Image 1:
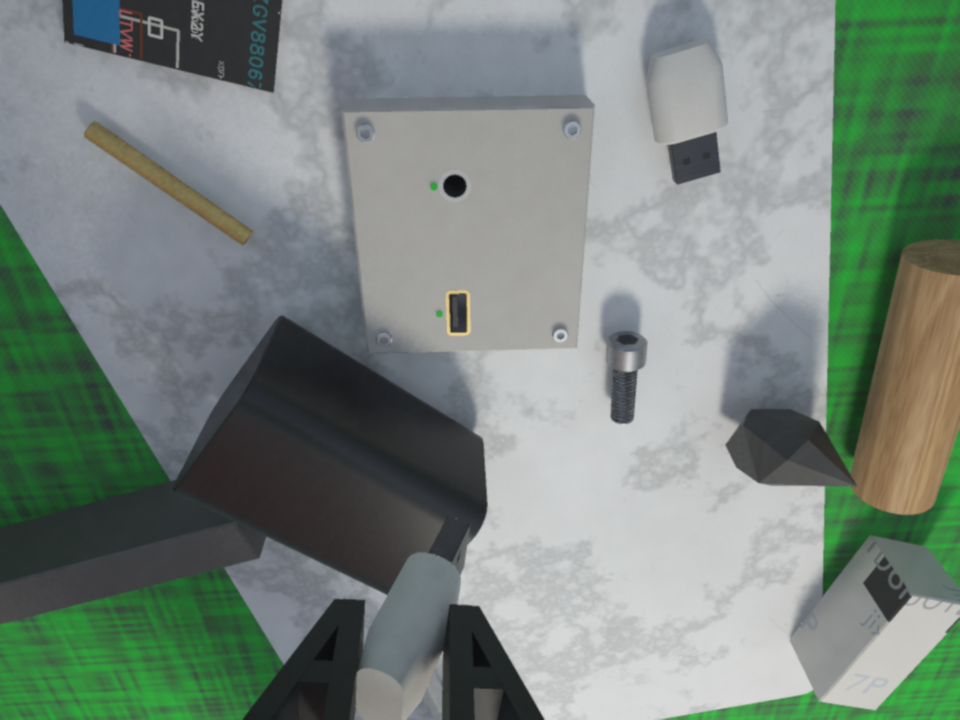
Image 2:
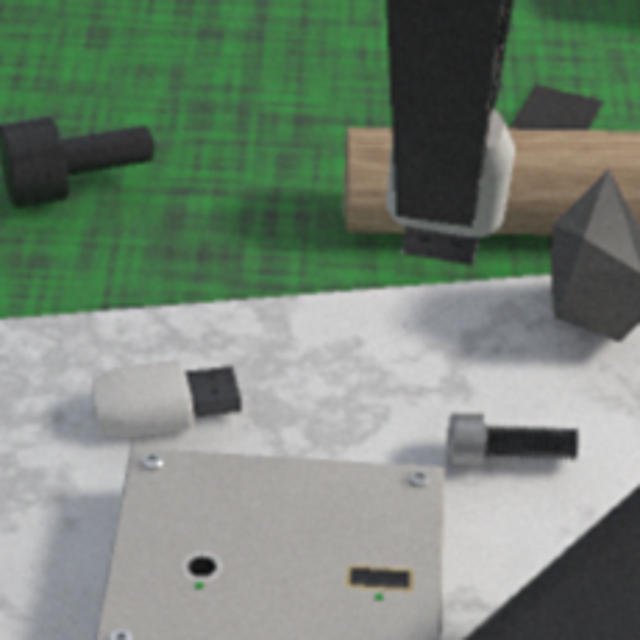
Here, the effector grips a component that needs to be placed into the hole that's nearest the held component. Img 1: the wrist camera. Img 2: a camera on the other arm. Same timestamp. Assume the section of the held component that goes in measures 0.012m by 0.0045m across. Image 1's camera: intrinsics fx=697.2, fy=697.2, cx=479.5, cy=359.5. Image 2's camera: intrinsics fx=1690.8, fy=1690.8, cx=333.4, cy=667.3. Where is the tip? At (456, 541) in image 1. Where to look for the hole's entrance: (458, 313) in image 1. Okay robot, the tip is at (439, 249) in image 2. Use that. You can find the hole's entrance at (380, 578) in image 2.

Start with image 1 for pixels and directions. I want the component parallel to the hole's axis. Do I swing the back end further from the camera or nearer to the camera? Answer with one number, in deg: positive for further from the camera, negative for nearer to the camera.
0
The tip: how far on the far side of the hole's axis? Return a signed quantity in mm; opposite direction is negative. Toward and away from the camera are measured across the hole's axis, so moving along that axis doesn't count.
5.2
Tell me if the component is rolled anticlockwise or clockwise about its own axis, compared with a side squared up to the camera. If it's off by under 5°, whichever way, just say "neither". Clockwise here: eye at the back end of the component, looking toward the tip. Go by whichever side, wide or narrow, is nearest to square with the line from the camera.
anticlockwise
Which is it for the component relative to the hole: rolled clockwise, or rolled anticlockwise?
clockwise
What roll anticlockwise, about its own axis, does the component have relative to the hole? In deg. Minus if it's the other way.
-7
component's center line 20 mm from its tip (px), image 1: (414, 627)
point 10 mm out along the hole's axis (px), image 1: (458, 330)
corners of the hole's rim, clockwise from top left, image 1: (448, 293), (466, 292), (467, 332), (449, 333)
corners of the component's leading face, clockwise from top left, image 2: (406, 232), (477, 244), (473, 267), (402, 255)
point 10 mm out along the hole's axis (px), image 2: (383, 544)
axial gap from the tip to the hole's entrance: 82.9 mm
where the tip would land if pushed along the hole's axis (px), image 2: (405, 584)
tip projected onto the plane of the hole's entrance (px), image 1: (454, 329)
